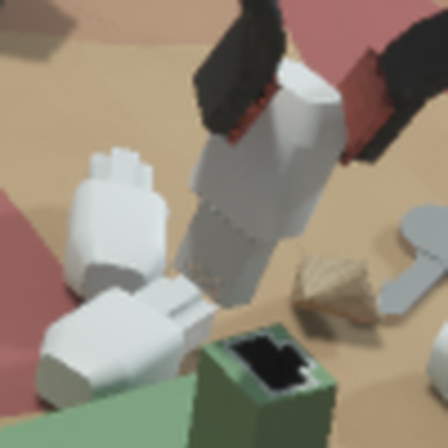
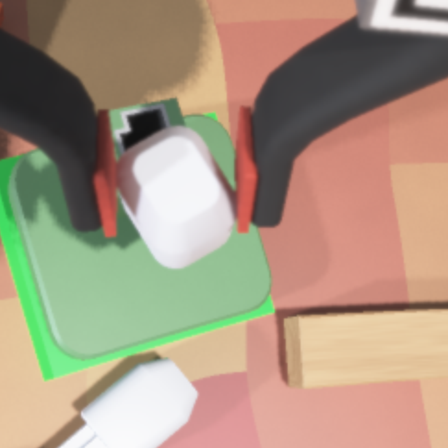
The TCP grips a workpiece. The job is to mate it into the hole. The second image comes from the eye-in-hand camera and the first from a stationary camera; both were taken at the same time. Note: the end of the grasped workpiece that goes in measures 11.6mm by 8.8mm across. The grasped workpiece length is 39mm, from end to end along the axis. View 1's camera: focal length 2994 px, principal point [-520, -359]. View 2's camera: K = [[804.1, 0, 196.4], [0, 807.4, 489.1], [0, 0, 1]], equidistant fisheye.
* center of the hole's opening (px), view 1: [269, 363]
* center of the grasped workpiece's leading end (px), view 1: [209, 285]
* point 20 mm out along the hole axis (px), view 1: [285, 259]
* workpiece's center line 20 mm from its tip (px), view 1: [256, 182]
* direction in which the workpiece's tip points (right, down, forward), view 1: [-0.28, 0.89, 0.37]
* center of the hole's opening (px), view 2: [152, 140]
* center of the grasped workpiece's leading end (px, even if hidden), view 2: [177, 227]
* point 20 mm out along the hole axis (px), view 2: [182, 105]
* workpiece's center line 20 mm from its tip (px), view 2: [176, 206]
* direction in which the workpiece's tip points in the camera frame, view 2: [-0.02, -0.15, 0.99]
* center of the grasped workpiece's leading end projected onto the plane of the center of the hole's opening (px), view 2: [174, 229]
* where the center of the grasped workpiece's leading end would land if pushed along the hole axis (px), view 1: [208, 294]
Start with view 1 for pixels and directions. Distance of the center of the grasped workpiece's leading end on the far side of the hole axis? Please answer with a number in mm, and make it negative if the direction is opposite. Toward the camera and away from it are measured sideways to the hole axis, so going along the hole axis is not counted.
14
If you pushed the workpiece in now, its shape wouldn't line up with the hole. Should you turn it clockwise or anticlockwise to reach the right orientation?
Turn it clockwise.
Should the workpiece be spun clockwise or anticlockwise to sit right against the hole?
clockwise
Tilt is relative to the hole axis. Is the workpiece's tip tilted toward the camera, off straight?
Yes.
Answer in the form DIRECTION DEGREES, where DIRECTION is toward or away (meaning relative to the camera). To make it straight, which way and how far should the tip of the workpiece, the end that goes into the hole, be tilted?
away 8
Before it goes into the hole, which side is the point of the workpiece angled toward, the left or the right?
It's angled toward the left.
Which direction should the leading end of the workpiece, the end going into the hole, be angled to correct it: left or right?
right
